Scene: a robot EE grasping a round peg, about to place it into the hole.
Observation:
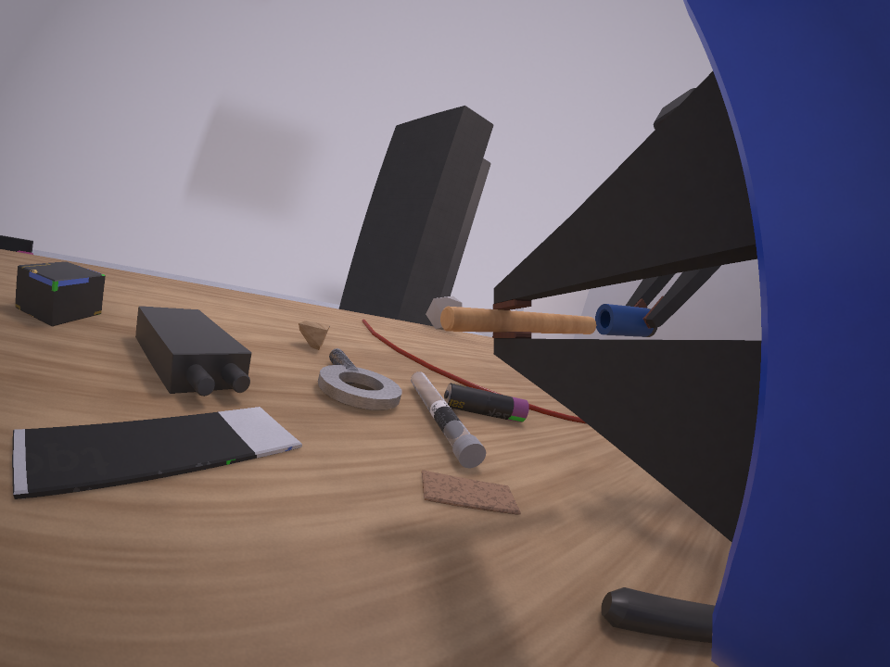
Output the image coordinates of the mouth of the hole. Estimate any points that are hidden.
(604, 319)
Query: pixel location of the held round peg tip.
(590, 325)
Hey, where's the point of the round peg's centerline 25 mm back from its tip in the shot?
(553, 323)
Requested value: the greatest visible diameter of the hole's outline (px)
17
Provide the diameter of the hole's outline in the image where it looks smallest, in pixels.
10
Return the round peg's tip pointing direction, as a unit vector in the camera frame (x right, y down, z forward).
[0.85, 0.01, 0.53]
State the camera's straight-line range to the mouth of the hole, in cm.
17.3 cm
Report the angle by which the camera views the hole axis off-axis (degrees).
52
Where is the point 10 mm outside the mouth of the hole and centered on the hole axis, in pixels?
(586, 317)
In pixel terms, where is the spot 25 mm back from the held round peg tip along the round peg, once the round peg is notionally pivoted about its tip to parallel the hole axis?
(540, 322)
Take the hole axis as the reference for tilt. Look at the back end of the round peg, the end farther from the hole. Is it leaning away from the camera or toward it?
Toward it
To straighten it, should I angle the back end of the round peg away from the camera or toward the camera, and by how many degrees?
Away from the camera, 19 degrees
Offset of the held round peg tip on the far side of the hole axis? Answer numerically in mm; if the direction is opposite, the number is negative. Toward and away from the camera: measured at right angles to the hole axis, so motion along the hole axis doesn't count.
-2.8
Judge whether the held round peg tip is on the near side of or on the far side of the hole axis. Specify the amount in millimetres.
2.8 mm to the near side
